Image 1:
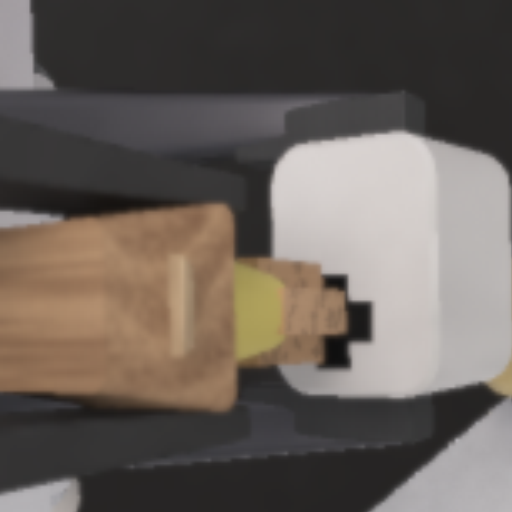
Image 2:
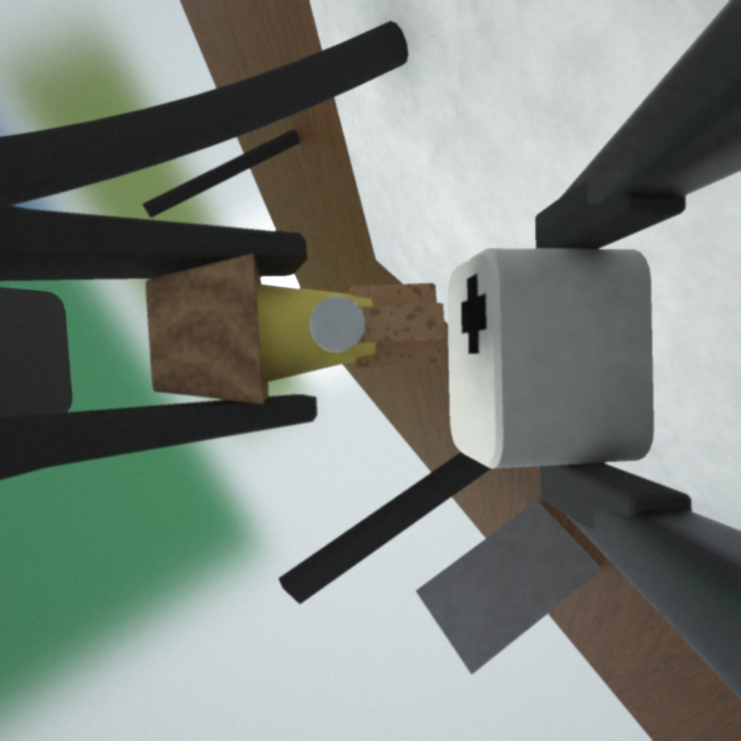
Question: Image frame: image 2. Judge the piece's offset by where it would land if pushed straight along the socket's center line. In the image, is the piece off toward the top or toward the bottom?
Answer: Bottom

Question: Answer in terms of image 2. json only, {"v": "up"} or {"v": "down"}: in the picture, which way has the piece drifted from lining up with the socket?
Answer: {"v": "down"}

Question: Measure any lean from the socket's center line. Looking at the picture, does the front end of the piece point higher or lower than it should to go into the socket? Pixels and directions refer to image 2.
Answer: higher

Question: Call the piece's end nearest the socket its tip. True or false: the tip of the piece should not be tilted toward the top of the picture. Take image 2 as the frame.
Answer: True
